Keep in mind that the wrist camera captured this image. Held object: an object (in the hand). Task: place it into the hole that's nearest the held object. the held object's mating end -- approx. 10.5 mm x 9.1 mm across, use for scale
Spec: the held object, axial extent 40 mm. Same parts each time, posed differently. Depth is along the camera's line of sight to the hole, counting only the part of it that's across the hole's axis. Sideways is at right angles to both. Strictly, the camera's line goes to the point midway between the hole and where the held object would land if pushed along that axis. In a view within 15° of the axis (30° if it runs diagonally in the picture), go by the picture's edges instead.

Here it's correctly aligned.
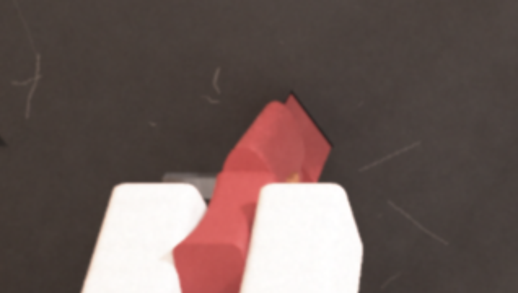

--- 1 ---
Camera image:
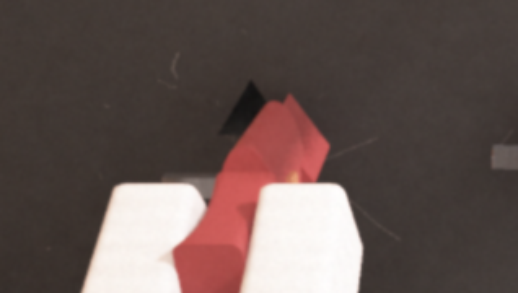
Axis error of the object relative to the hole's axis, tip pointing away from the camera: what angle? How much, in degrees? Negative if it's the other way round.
-1

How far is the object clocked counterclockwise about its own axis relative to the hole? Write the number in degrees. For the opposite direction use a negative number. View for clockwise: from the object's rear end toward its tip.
4
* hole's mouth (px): [253, 117]

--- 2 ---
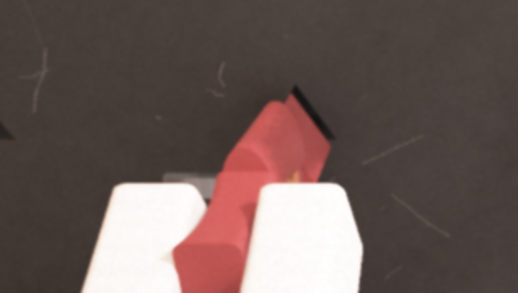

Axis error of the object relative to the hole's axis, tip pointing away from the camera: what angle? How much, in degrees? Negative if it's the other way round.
0

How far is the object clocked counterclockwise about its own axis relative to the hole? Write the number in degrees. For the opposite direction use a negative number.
0
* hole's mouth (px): [299, 121]

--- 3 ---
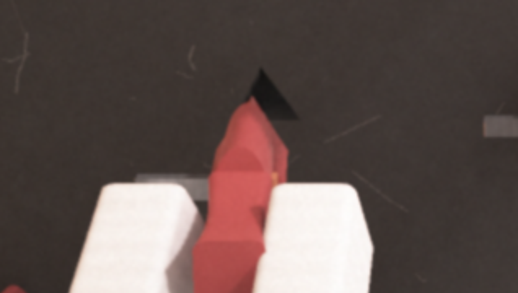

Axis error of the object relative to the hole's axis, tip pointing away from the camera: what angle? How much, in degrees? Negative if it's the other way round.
7

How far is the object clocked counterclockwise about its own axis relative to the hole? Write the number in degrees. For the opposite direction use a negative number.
-7
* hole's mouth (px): [265, 102]

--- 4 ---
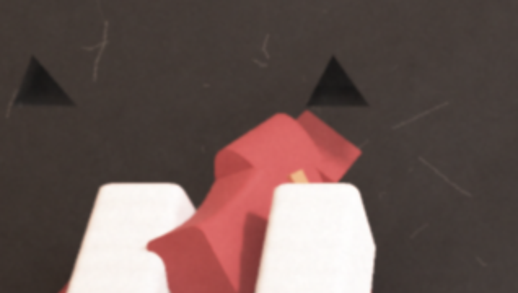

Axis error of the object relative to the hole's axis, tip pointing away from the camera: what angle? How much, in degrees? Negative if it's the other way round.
1

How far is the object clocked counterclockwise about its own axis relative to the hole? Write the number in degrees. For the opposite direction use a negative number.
23
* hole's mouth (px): [336, 89]

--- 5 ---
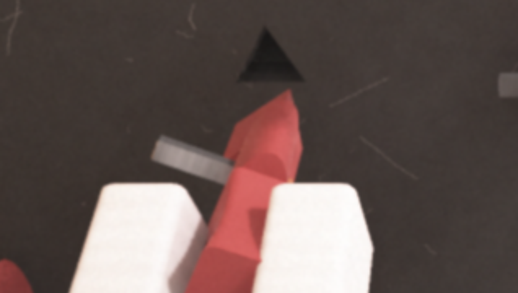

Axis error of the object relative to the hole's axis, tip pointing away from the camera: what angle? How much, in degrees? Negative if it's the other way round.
-1

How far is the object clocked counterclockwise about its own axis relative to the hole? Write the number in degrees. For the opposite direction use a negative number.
-27
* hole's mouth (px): [269, 63]

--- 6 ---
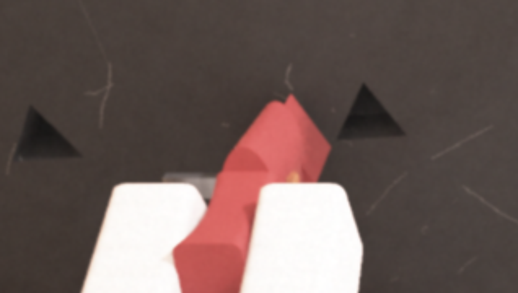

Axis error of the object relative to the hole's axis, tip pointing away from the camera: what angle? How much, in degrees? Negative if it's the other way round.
0

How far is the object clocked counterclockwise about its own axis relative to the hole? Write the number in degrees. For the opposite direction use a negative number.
-3
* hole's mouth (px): [368, 119]
